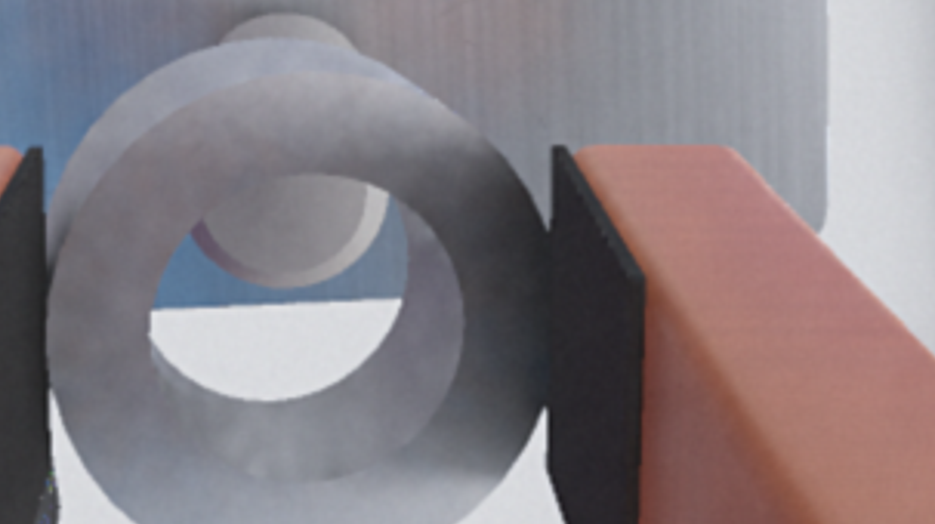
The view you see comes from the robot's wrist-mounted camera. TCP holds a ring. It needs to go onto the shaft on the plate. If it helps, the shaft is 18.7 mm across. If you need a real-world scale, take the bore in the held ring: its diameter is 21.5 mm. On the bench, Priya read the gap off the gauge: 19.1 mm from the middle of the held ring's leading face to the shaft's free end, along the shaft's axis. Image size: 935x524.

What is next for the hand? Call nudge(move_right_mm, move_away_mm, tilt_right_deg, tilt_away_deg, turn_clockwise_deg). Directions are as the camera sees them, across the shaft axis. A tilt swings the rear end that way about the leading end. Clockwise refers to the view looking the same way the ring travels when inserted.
nudge(0.7, -0.4, -9, 3, 0)

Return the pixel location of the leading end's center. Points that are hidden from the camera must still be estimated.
[271, 265]

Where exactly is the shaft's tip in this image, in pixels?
[282, 192]

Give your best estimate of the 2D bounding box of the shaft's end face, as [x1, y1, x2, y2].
[198, 111, 366, 273]

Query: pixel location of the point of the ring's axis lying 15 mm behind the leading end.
[304, 322]

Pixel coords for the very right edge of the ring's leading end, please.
[495, 264]

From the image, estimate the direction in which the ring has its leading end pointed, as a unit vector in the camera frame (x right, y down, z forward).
[-0.11, -0.12, 0.99]

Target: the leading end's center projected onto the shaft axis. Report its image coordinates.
[280, 260]

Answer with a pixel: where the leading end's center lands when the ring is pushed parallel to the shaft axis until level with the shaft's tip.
[273, 197]
